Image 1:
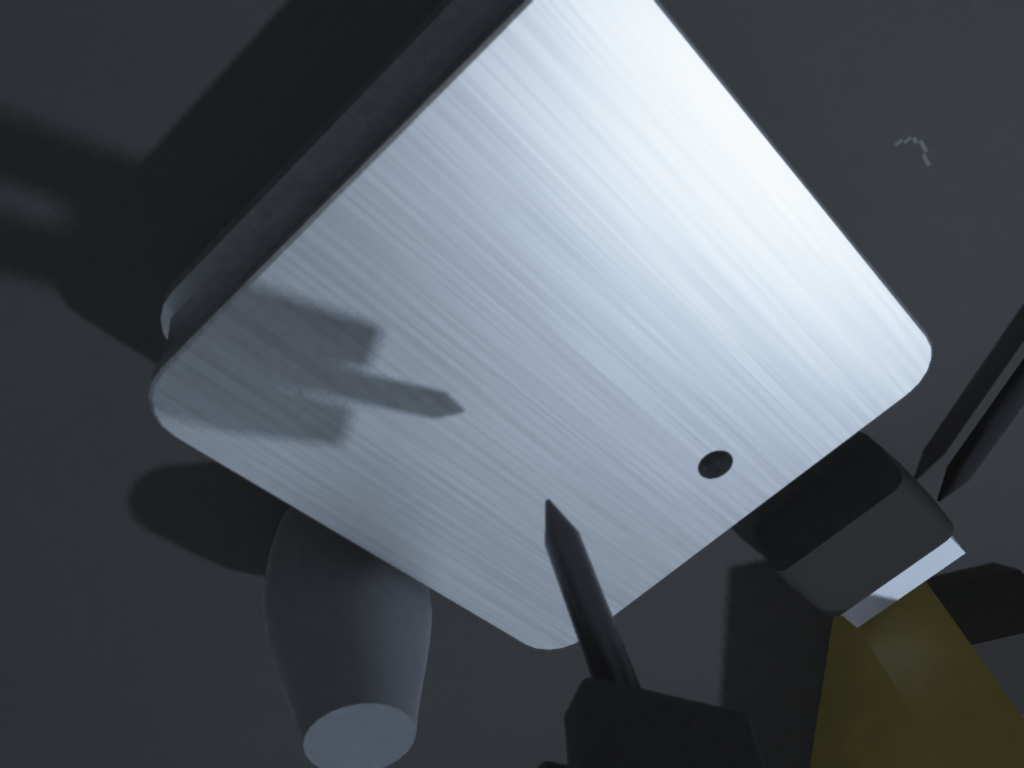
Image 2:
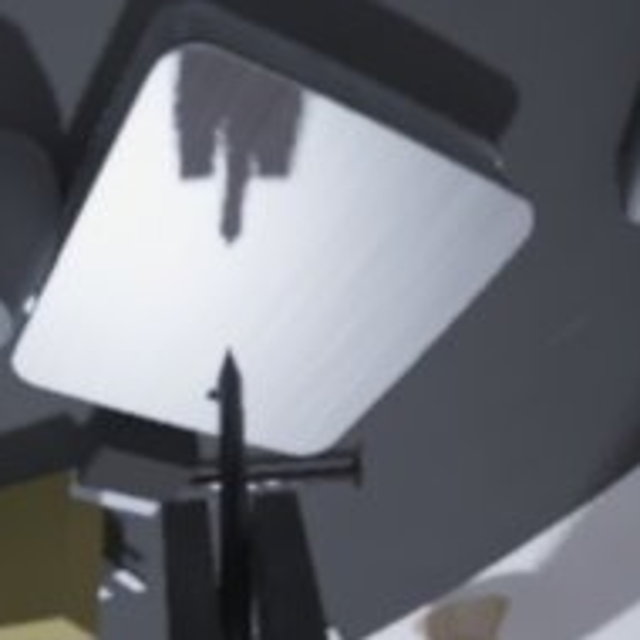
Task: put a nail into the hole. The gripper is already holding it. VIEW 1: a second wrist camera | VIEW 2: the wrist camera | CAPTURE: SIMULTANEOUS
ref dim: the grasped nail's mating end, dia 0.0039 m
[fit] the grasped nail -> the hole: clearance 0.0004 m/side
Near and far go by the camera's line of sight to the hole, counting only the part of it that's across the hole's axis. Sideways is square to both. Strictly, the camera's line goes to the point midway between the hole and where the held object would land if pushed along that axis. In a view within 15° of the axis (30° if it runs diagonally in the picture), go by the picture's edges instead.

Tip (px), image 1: (547, 501)
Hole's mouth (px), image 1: (715, 464)
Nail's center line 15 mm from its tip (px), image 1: (588, 610)
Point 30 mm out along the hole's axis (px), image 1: (817, 649)
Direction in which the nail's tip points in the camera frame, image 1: [-0.24, -0.62, 0.75]
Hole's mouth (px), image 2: (217, 394)
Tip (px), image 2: (228, 346)
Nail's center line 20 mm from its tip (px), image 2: (232, 465)
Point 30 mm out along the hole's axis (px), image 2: (229, 538)
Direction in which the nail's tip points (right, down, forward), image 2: [0.04, -0.71, 0.70]
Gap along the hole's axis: 12.8 mm
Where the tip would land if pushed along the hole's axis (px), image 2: (222, 287)
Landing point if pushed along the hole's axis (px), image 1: (523, 428)
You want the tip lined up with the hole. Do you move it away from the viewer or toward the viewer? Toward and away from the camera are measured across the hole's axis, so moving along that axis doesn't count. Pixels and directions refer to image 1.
Away
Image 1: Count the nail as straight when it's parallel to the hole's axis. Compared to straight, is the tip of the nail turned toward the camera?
Yes
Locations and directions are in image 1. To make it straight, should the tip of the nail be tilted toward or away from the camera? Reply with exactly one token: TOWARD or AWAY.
AWAY
